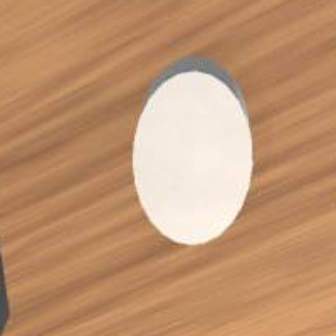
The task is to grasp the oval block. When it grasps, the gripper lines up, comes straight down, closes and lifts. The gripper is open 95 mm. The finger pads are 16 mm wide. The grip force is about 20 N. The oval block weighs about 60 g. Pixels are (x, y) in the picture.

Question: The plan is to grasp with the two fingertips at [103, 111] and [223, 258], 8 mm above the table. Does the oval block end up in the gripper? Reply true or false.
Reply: false
